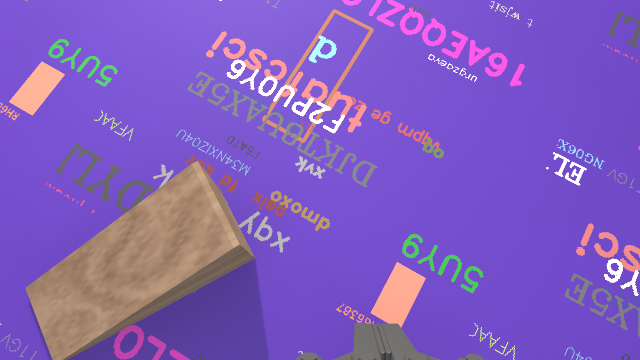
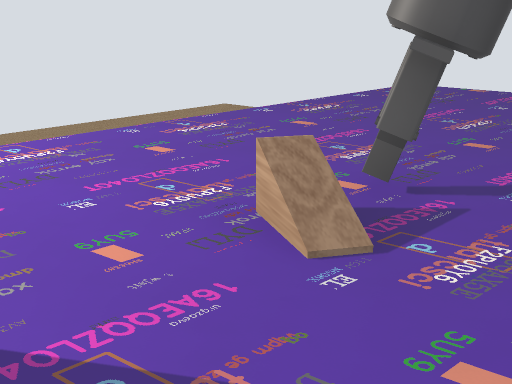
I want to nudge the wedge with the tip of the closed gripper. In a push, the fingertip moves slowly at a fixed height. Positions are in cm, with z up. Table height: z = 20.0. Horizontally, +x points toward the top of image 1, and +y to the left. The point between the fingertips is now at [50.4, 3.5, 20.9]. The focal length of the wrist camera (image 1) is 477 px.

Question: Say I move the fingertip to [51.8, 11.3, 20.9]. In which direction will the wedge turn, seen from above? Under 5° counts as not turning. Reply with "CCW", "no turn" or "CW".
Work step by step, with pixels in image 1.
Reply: The push goes from [376, 346] to [140, 303].
In image 1, it goes mostly left.
The center of mass is at [160, 254].
The push's line passes below the center of mass.
Pushing left, below the center of mass, turns it clockwise.
Answer: CW

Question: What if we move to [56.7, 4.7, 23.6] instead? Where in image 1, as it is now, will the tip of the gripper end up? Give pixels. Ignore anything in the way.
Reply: [340, 136]
